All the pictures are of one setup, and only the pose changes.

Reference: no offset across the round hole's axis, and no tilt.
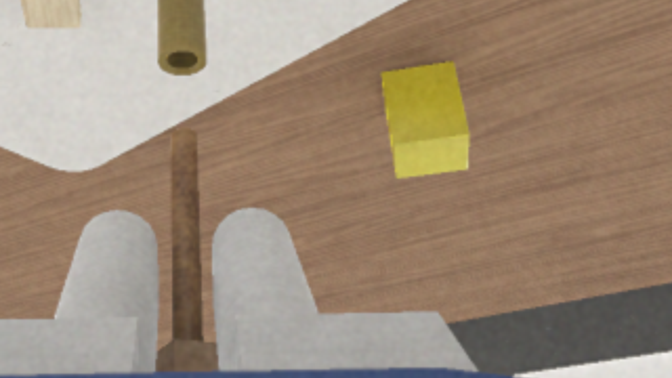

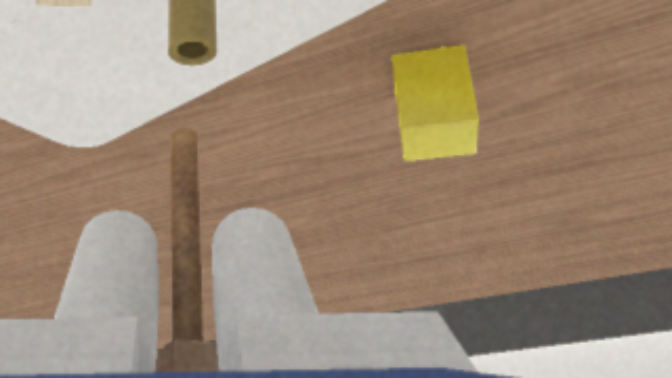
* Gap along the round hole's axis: 17.0 mm

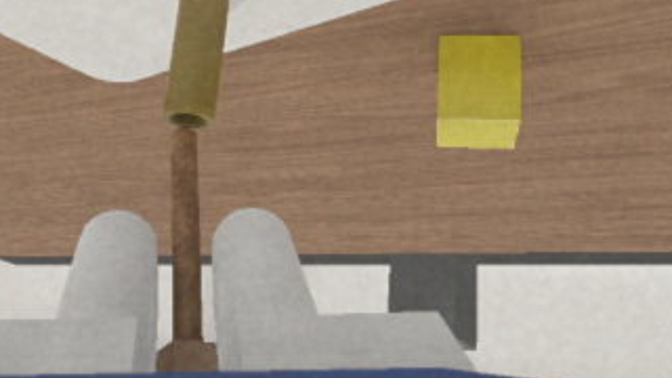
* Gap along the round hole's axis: 0.5 mm

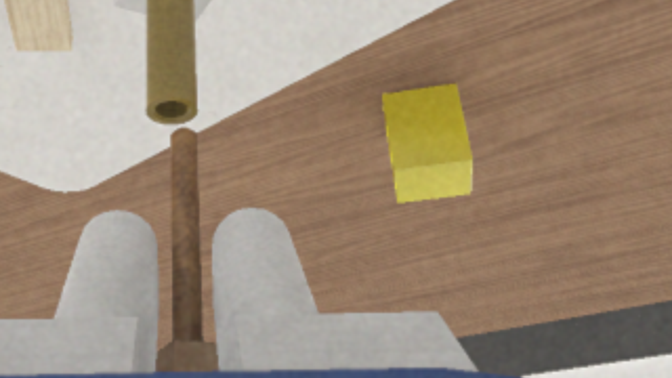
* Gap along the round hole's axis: 2.2 mm

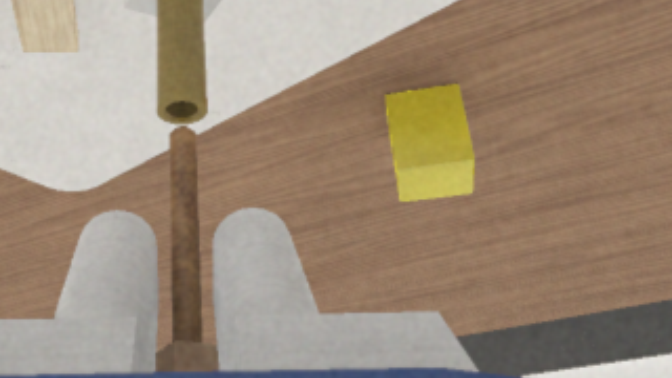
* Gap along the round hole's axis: 3.9 mm
